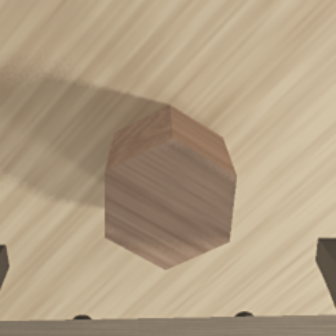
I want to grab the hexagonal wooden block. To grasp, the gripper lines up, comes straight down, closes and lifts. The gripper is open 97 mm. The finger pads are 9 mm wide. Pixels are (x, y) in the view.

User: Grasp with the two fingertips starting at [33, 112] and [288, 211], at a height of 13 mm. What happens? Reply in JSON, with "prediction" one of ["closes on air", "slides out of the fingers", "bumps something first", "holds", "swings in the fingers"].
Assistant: {"prediction": "holds"}
